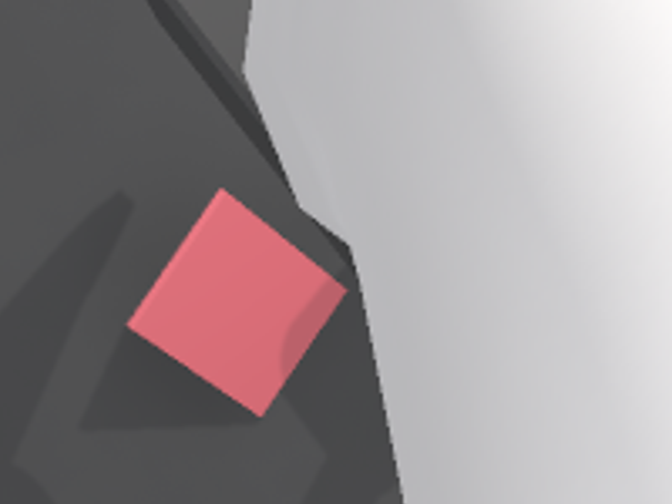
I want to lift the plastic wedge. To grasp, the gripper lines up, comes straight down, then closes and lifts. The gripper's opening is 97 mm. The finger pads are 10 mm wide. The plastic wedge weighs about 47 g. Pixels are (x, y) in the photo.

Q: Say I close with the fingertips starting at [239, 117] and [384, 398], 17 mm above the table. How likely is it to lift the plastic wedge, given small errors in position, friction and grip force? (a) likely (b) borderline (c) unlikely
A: c
